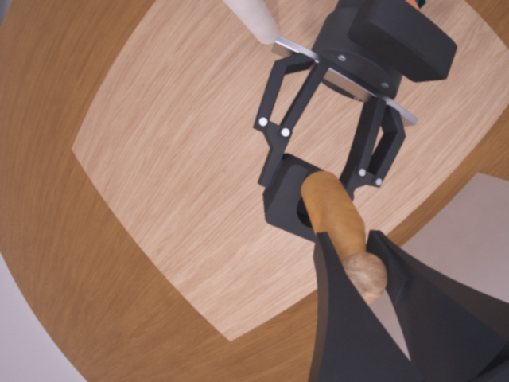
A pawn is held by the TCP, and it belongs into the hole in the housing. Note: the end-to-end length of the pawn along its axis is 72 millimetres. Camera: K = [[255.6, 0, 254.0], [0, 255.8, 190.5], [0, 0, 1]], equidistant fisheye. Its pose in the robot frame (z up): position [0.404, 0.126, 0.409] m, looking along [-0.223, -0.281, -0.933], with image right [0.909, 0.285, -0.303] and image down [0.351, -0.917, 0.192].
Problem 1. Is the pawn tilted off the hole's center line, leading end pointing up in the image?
yes
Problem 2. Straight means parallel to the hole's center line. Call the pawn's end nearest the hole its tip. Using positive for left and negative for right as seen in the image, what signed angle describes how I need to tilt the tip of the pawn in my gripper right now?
-2°
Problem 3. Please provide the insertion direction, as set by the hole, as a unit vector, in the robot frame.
[-0.32, 0.00, -0.95]
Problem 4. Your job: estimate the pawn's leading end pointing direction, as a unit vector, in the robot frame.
[-0.41, 0.24, -0.88]
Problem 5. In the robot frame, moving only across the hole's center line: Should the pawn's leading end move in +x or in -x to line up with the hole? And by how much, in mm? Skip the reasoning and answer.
+x, 4.1 mm
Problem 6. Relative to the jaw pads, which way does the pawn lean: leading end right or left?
left
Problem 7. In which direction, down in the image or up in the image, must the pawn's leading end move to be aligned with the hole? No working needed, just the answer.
down
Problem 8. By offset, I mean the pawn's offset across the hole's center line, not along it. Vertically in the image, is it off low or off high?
High
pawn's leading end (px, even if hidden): (320, 188)
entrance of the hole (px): (318, 208)
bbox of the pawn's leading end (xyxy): [302, 171, 338, 203]
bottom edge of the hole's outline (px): (316, 228)
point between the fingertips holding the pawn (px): (346, 242)
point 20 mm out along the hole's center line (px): (327, 222)
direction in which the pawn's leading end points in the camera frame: [-0.04, -0.53, 0.85]
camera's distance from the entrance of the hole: 14.7 cm
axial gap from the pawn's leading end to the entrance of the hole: 2.9 mm
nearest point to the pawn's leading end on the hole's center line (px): (319, 210)
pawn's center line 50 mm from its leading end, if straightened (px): (352, 227)
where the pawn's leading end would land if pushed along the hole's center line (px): (319, 186)
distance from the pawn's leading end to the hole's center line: 13.0 mm
